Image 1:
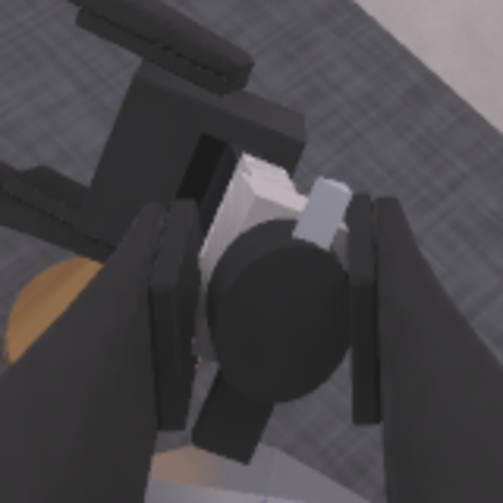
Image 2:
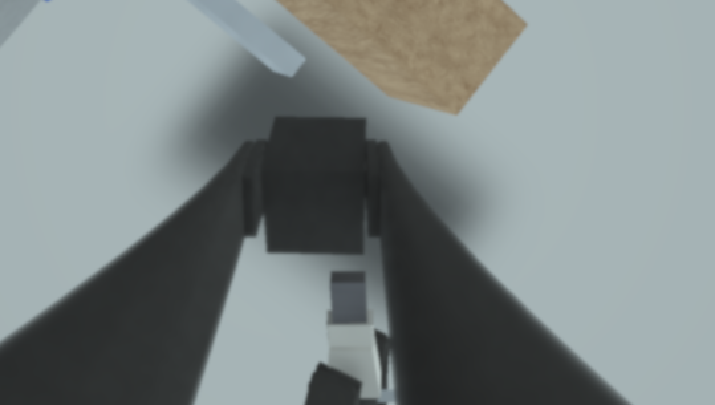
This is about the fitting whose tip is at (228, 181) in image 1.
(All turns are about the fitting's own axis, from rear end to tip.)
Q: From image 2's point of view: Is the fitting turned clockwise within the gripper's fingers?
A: no
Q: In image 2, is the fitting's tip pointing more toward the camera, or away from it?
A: toward
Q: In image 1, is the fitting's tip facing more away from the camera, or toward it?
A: away
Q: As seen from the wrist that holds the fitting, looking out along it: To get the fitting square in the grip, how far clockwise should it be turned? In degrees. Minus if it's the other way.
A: -25
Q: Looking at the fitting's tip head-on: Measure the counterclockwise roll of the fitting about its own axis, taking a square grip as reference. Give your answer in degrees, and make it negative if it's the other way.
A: 25
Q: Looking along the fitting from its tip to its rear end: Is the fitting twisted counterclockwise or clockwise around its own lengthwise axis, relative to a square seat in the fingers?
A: counterclockwise
